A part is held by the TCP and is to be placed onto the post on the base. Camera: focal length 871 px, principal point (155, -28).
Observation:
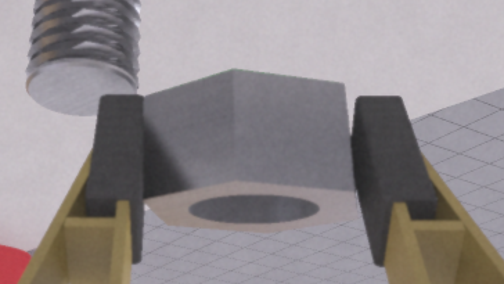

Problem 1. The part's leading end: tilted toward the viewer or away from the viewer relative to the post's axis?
toward

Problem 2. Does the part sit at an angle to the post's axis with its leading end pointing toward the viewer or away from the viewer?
toward

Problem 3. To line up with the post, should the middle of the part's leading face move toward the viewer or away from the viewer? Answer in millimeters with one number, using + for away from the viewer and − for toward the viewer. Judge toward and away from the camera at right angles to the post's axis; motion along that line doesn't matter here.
1.3

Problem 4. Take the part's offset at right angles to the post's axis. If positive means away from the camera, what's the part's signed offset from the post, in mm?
-1.3 mm

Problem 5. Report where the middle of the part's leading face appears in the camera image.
(249, 107)

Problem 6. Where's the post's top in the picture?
(81, 92)

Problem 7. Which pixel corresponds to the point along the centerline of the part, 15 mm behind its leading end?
(252, 197)

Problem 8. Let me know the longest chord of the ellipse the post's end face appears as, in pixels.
106 px

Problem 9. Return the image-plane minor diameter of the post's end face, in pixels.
49 px

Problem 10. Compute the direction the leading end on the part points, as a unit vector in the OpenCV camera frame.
[0.02, -0.88, 0.47]

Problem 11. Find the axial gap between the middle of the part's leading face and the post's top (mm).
3.2 mm

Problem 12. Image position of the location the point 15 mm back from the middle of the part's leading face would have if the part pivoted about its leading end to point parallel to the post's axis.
(254, 193)

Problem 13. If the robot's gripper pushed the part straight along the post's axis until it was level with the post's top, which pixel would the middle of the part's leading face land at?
(248, 90)
